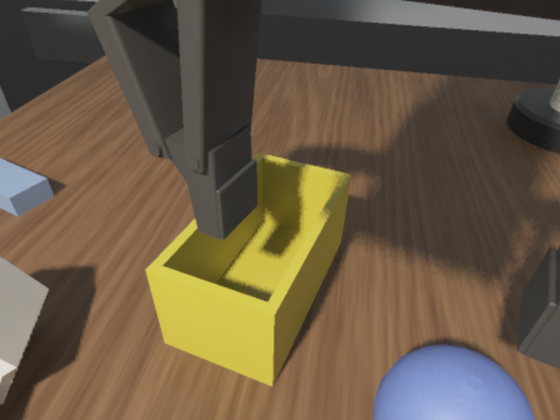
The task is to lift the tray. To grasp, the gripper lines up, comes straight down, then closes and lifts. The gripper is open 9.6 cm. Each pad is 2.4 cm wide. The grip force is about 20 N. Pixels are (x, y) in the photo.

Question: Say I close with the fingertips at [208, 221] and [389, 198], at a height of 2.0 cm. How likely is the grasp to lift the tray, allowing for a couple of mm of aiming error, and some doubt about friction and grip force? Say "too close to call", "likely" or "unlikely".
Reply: too close to call
